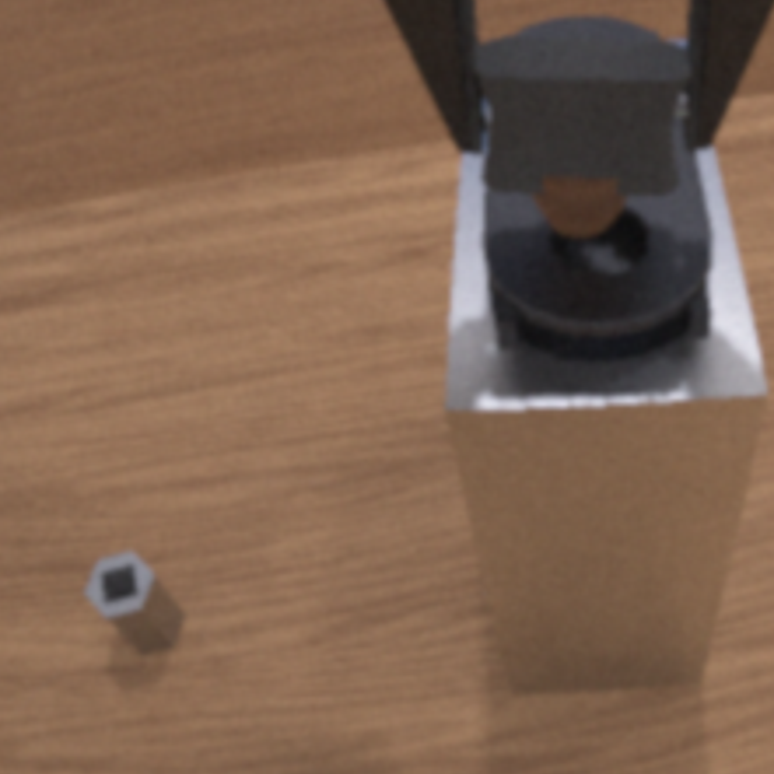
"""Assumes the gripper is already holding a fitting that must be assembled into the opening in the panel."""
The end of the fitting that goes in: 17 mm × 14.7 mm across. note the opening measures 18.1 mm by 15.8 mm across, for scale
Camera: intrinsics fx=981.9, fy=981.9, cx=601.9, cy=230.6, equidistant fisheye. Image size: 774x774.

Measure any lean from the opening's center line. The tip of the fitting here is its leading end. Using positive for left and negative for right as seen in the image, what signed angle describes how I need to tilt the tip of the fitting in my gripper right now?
-2°

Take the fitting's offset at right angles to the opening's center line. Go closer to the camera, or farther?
Closer.

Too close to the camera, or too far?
Too far.

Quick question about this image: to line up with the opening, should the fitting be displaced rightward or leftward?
It should be displaced rightward.

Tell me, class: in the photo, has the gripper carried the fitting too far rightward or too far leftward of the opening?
It has carried it too far leftward.
